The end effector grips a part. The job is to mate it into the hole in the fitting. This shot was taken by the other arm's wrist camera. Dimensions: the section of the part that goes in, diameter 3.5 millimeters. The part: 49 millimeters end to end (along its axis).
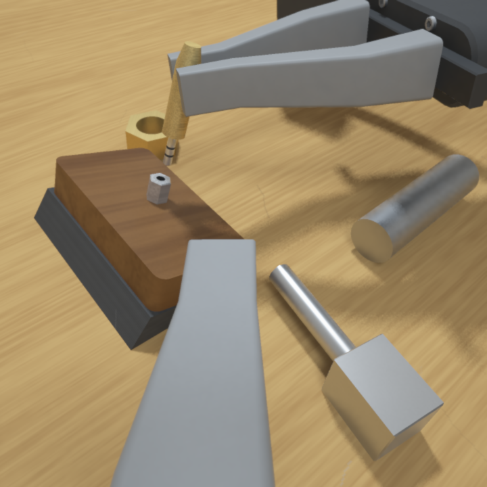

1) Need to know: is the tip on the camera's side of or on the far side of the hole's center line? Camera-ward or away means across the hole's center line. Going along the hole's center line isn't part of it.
far side

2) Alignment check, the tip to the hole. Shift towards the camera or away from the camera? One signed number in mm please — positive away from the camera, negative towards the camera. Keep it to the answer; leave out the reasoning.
-4.1

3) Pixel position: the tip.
x=166, y=164

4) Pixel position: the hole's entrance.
x=160, y=178

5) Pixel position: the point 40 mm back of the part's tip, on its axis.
x=187, y=70

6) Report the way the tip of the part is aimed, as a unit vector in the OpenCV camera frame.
[-0.28, 0.76, 0.58]

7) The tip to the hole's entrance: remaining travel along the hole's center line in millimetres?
5.0 mm

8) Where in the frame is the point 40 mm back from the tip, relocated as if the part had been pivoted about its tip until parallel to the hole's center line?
x=187, y=70

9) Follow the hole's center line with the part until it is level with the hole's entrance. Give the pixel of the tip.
x=164, y=174

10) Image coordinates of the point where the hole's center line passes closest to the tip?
x=163, y=168
